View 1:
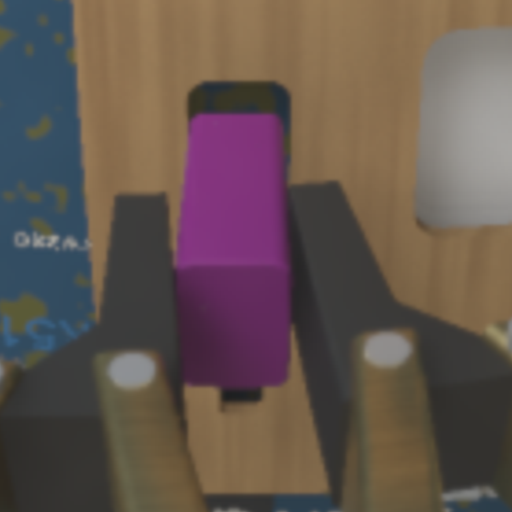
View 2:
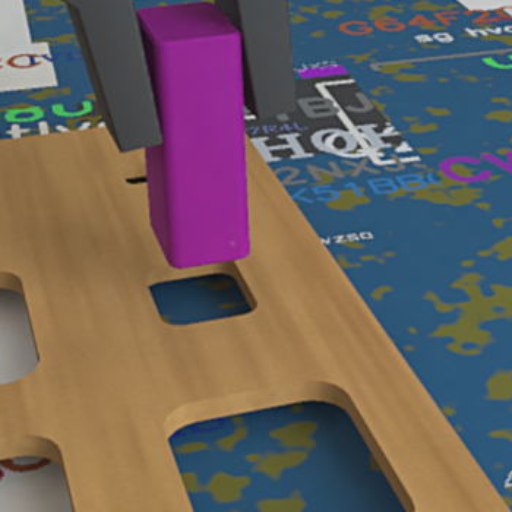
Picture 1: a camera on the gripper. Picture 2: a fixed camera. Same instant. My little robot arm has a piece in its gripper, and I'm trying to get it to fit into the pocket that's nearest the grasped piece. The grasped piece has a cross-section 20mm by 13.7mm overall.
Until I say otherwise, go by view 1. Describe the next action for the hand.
It's lined up and straight, so slide it straight in.

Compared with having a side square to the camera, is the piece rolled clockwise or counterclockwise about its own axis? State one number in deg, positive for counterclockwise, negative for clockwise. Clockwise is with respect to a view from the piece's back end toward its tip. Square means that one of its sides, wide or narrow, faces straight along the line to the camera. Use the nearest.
1

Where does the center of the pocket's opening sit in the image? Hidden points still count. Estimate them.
(239, 144)

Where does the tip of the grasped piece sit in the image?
(236, 170)

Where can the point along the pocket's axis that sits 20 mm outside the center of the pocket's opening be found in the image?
(238, 211)

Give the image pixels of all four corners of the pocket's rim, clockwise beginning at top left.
(185, 81), (291, 80), (290, 204), (189, 204)

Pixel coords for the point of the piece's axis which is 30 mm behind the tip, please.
(234, 288)

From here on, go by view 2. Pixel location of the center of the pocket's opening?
(199, 288)

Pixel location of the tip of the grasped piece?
(199, 239)

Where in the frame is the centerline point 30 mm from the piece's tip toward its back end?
(188, 71)

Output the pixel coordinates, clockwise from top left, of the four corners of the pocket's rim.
(139, 267), (229, 253), (262, 311), (164, 328)

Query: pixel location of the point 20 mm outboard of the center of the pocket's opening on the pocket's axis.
(192, 182)

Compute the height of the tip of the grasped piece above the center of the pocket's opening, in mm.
10 mm

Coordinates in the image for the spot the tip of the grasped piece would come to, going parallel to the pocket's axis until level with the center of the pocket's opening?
(202, 290)

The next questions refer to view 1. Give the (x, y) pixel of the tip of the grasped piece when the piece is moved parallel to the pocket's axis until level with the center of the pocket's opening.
(237, 140)
